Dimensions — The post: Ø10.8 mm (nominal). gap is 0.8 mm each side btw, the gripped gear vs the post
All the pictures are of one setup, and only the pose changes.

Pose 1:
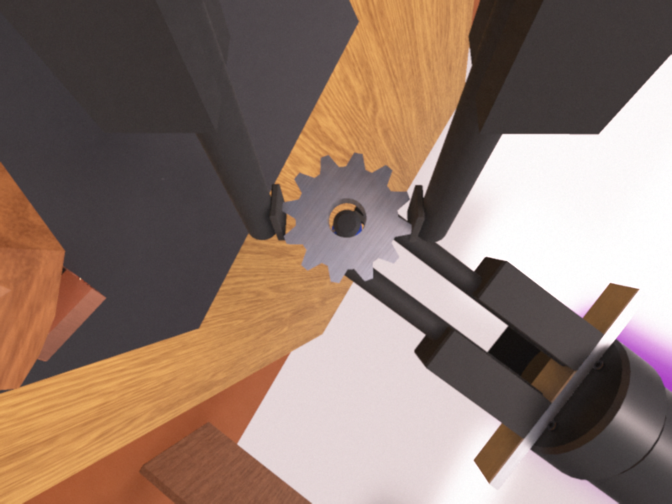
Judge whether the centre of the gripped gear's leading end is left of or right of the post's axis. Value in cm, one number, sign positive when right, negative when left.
0.00
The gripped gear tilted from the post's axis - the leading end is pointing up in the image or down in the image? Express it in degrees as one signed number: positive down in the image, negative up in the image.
0
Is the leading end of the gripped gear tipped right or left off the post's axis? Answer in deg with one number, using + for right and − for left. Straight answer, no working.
0
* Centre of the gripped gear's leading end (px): [346, 221]
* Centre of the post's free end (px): [346, 223]
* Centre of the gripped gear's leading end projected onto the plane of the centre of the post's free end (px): [346, 223]
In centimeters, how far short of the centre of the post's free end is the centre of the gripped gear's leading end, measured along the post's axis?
Can't tell exactly when looking along the axis: probably 1.20 to 3.00 cm. A look from the side would help.

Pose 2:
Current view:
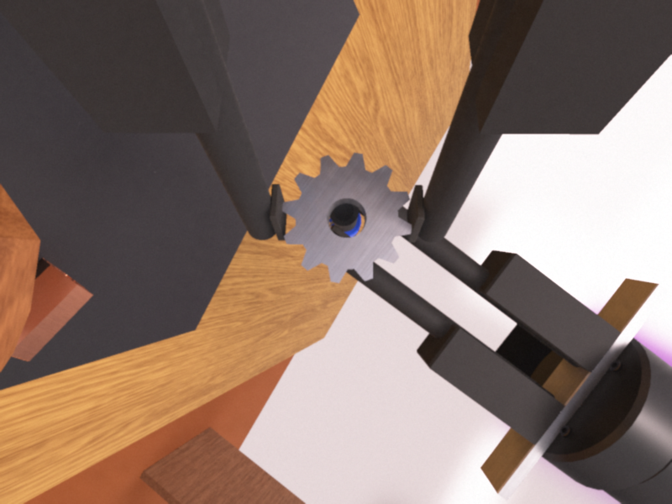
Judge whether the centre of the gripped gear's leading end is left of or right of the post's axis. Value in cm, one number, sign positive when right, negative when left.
0.11
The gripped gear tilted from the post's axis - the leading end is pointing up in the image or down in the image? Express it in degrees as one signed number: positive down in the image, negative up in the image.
-1
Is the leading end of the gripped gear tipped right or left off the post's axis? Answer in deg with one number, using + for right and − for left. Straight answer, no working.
0
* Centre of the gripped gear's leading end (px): [346, 221]
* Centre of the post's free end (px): [343, 210]
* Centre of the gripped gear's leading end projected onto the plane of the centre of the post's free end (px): [346, 221]
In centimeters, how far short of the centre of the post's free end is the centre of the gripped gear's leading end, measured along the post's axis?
Can't tell exactly when looking along the axis: probably 0.00 to 1.70 cm. A look from the side would help.

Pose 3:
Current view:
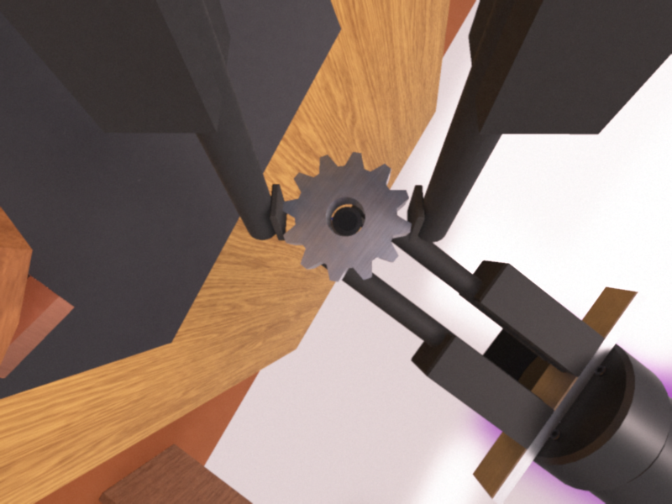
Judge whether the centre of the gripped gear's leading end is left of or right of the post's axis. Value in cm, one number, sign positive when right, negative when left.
0.00
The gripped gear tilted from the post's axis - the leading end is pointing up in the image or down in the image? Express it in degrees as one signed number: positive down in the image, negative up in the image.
0
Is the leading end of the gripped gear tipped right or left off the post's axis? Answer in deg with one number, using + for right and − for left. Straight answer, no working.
7
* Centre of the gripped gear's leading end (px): [348, 221]
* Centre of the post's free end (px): [347, 220]
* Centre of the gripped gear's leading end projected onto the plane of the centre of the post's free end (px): [347, 222]
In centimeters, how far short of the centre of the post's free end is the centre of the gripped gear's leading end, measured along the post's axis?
Can't tell exactly when looking along the axis: probably 0.20 to 1.80 cm. A look from the side would help.

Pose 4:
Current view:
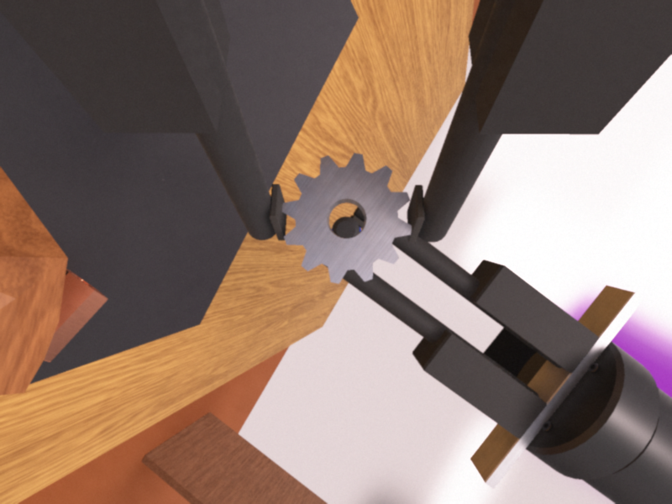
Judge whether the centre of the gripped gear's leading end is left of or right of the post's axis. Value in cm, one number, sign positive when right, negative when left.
0.04
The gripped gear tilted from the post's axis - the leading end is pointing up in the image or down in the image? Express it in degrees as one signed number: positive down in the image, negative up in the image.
0
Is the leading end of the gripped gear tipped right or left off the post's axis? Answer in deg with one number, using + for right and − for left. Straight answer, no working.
0
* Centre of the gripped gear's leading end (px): [346, 220]
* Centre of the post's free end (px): [345, 230]
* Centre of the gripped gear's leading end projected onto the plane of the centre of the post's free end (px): [346, 222]
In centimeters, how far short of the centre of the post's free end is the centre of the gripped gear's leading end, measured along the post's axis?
Can't tell exactly when looking along the axis: probably 1.40 to 3.20 cm. A look from the side would help.
